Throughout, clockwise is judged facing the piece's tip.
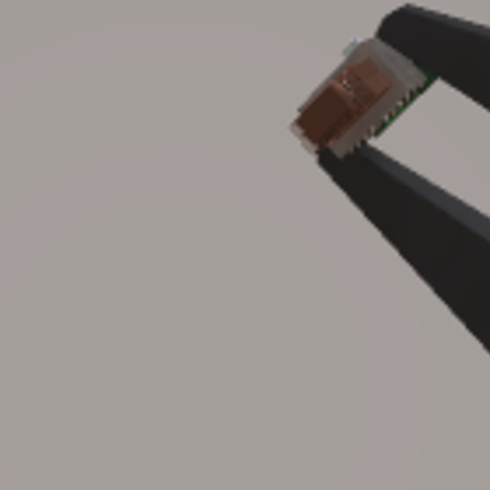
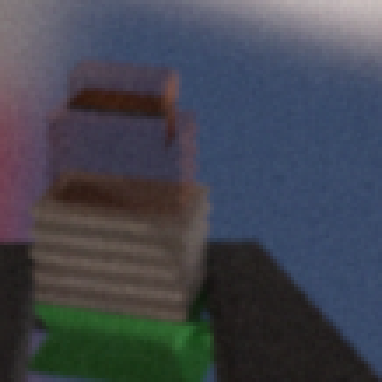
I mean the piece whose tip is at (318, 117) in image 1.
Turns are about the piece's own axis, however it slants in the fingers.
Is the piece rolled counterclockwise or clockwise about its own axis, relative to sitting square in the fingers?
clockwise
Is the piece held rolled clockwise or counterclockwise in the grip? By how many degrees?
clockwise, 16°
